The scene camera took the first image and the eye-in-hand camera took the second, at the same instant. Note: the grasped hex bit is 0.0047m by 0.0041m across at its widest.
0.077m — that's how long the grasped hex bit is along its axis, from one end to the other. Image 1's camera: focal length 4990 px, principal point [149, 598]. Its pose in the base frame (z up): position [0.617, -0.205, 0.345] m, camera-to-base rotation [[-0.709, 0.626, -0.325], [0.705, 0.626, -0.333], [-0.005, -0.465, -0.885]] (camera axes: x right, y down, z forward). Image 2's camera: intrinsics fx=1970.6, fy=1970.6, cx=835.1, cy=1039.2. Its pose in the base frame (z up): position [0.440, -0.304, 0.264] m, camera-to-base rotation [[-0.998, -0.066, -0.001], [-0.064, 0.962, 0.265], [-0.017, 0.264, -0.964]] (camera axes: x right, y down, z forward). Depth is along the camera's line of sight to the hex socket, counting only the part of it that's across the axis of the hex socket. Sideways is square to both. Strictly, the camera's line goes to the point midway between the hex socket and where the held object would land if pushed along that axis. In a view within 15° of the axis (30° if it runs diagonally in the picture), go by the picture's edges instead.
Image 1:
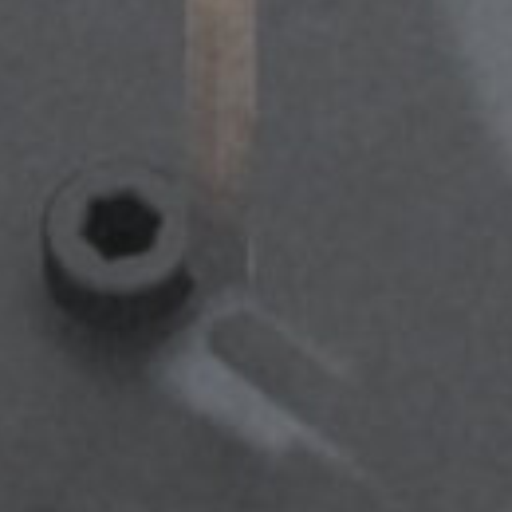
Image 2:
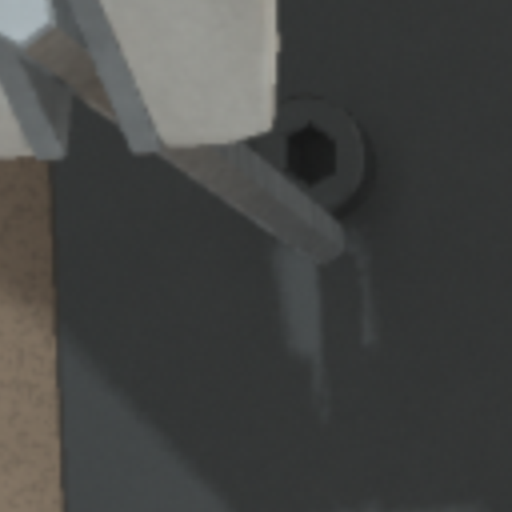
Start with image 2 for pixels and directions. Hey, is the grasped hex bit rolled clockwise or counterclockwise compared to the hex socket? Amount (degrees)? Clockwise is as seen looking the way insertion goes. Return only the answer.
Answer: 7 degrees counterclockwise

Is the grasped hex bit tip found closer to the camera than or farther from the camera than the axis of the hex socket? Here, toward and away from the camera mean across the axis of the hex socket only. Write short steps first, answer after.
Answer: Image 2: tip at [321, 240], hex socket at [308, 154]
Image 1: tip at [219, 265], hex socket at [120, 223]
Let g be the gap along the axis, d the offset away from image 2's camera, and s the offset downward in image 2
s ≈ 6.3 mm
In image 2 it looks -4.3 mm out along the axis: 0.29 g + 0.95 d - 0.05 s = -4.3
In image 1 it looks -2.9 mm out along the axis: 0.53 g - 0.29 d - 0.8 s = -2.9
Solving: g = 1.5 mm, d = -4.7 mm
So: closer

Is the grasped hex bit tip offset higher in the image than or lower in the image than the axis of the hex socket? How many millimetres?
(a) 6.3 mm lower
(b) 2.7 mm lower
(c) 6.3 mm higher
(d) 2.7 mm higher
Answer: a

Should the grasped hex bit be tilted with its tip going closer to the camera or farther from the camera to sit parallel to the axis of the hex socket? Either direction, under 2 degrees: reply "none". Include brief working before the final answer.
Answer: If it were straight, the grasped hex bit would be seen about 16° from end-on
It's seen about 15° from end-on
Its tail end leans 16 - 15 = 1° closer to the camera, so its tip points farther from the camera
So: none
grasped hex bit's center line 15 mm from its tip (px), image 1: [220, 128]
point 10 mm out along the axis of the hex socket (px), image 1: [118, 141]
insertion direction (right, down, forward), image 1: [0.00, 0.46, 0.89]
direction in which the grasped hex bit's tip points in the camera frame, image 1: [0.01, 0.52, 0.85]
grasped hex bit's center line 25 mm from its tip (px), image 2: [252, 187]
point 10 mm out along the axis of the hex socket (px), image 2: [277, 135]
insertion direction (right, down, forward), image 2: [0.02, -0.26, 0.96]
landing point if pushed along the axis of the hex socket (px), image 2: [325, 242]
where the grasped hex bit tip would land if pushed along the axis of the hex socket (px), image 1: [219, 278]
